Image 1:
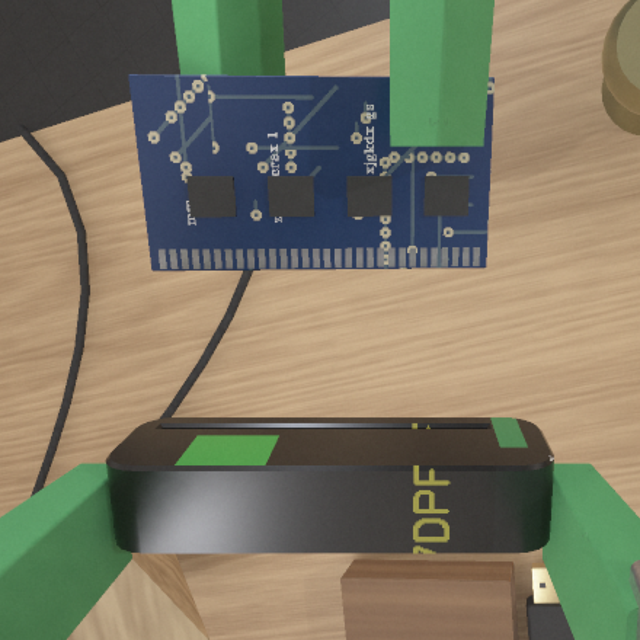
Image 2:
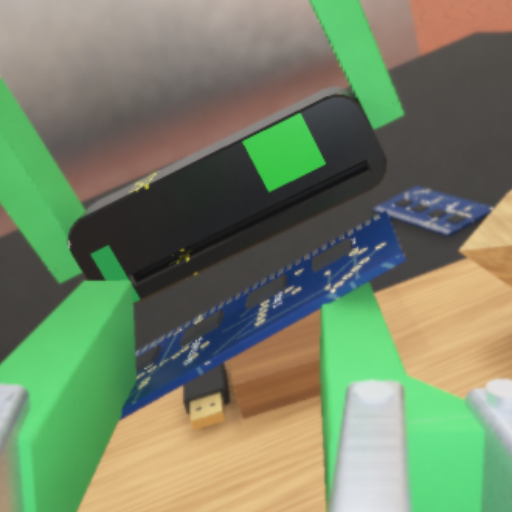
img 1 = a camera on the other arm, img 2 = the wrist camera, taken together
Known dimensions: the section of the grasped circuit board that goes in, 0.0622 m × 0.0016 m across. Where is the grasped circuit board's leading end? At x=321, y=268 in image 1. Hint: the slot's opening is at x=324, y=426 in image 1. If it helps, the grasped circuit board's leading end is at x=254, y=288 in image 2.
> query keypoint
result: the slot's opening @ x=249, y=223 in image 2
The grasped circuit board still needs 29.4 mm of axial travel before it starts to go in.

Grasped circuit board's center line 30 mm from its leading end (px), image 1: x=315, y=98
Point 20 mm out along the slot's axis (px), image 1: x=320, y=324
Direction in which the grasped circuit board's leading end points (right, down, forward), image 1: [-0.01, 0.94, 0.35]
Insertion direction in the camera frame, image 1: [0.00, 0.96, 0.27]
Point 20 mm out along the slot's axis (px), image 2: x=243, y=250
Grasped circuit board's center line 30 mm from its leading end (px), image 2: x=237, y=343
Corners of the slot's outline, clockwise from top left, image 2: x=134, y=275, x=362, y=164, x=366, y=171, x=138, y=282
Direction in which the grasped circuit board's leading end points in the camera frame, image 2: [0.00, -0.15, 0.99]
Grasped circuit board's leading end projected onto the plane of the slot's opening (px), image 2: x=260, y=243
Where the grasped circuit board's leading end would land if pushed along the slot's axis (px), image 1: x=326, y=416

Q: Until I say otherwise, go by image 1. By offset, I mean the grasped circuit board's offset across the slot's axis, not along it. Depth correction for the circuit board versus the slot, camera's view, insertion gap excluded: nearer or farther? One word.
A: nearer

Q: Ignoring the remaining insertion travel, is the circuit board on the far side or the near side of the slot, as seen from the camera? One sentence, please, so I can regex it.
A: It is on the far side.

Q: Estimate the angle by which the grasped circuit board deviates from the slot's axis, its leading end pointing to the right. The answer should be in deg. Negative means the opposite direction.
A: 0.2

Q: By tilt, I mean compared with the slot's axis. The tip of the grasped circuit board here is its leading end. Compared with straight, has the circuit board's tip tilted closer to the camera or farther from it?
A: Farther from the camera.

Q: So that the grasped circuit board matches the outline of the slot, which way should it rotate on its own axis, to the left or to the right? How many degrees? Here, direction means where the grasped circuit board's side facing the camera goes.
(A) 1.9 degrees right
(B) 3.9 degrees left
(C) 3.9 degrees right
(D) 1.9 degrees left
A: B

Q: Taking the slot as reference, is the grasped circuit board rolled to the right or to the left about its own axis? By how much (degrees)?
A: Right, 3.9 degrees

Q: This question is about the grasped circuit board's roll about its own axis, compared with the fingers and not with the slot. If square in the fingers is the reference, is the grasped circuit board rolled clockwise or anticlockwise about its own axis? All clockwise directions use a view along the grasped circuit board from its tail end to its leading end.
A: Anticlockwise

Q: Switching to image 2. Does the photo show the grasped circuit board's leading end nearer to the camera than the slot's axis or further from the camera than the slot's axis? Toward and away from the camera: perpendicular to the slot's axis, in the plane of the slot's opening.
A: Further
